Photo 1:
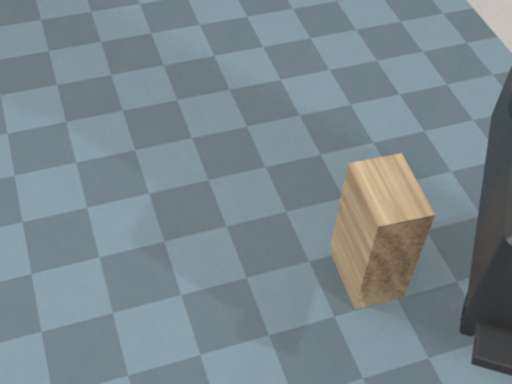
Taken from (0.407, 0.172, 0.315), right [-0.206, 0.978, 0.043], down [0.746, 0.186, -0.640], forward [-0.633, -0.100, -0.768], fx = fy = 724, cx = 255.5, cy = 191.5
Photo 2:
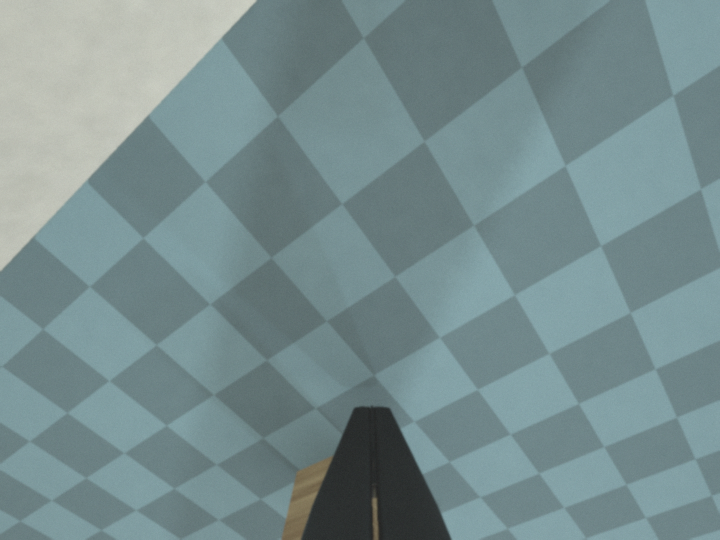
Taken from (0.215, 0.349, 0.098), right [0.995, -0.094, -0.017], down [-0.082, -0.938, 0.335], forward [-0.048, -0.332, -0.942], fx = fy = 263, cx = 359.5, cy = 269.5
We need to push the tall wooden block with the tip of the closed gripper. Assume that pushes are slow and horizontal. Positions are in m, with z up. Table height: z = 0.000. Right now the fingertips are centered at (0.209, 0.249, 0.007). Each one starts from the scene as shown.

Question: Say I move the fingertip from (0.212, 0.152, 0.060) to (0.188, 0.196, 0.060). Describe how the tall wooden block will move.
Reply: It starts to tip over.

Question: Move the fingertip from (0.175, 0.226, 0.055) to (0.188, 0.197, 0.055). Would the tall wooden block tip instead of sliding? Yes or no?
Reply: Yes

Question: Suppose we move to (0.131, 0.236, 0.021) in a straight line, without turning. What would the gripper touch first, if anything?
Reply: Nothing

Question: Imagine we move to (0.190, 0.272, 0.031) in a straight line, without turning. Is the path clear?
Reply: Yes

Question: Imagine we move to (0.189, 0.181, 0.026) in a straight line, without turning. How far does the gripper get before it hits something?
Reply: About 0.024 m
